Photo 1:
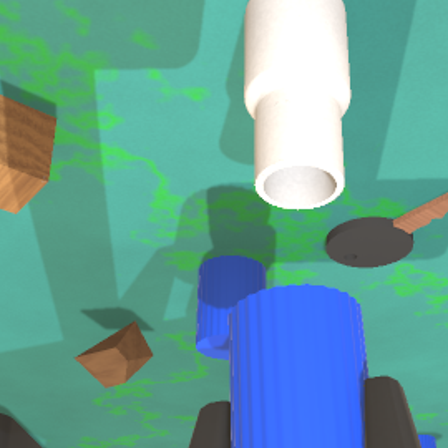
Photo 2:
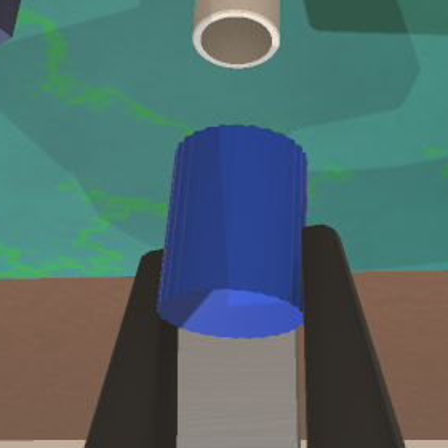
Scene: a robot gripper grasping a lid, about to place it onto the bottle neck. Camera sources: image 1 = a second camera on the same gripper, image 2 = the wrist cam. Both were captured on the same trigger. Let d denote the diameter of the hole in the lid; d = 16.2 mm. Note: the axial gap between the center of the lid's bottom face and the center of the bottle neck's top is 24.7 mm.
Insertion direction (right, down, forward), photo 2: [0.02, -0.83, 0.55]
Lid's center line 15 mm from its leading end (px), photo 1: (300, 404)
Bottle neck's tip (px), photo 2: (236, 41)
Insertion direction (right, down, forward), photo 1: [-0.02, -0.90, 0.43]
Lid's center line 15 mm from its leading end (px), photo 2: (235, 246)
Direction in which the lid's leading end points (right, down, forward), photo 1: [-0.06, -0.88, 0.47]
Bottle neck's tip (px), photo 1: (299, 186)
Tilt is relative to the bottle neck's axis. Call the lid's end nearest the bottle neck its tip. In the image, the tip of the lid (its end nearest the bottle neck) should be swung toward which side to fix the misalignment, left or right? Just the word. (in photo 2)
left
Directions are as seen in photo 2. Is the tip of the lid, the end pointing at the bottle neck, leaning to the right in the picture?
Yes
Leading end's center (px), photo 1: (295, 316)
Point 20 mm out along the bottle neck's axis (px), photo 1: (302, 290)
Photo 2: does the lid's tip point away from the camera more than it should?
no
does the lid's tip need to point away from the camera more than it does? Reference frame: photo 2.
yes
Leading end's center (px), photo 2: (241, 160)
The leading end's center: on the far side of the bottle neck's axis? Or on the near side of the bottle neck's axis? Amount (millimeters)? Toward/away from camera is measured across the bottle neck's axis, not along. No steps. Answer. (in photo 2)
0.3 mm to the far side
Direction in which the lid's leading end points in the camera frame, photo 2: [0.06, -0.86, 0.51]
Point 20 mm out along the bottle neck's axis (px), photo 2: (233, 134)
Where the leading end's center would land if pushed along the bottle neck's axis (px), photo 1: (292, 185)
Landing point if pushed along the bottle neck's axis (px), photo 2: (243, 42)
